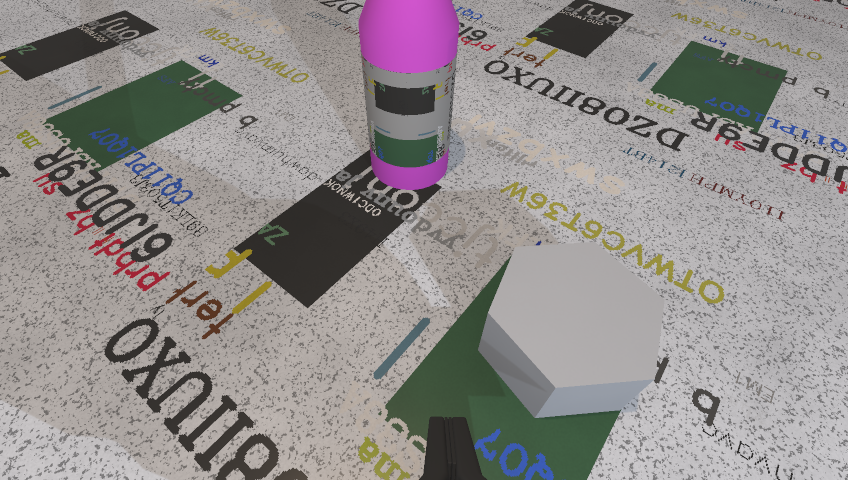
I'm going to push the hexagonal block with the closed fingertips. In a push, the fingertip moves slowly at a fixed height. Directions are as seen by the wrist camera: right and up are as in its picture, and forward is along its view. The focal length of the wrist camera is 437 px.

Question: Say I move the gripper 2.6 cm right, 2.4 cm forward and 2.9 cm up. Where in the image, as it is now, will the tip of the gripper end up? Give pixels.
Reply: (512, 332)

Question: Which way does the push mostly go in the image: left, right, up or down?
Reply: up

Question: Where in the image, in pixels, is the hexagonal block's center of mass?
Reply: (566, 326)

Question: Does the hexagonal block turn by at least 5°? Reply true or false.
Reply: true

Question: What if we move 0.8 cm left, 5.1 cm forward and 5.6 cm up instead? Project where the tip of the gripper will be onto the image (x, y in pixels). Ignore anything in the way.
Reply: (422, 258)

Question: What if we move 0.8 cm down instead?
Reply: (446, 465)
